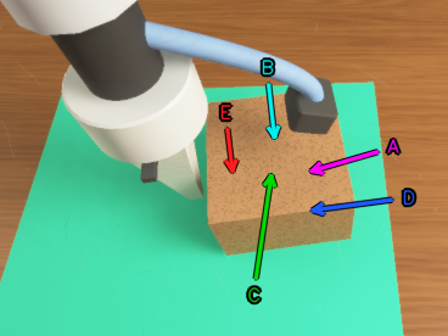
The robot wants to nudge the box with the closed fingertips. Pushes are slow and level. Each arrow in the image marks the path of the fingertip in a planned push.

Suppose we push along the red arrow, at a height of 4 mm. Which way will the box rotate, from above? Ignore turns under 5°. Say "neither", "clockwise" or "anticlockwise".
anticlockwise
